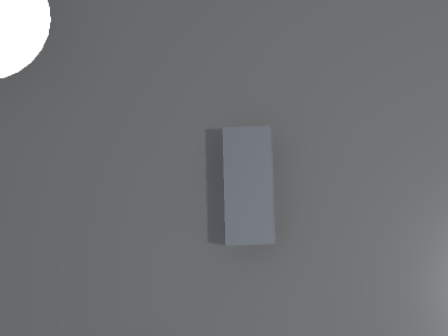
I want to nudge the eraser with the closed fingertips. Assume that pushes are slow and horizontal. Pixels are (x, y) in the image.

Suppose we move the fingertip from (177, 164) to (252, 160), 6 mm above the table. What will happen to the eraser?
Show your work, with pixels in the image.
In the image, it goes mostly right.
The center of mass is at (249, 187).
The push's line passes above the center of mass.
Pushing right, above the center of mass, turns it clockwise.
Answer: It slides, and turns clockwise by about 35° (seen from above).
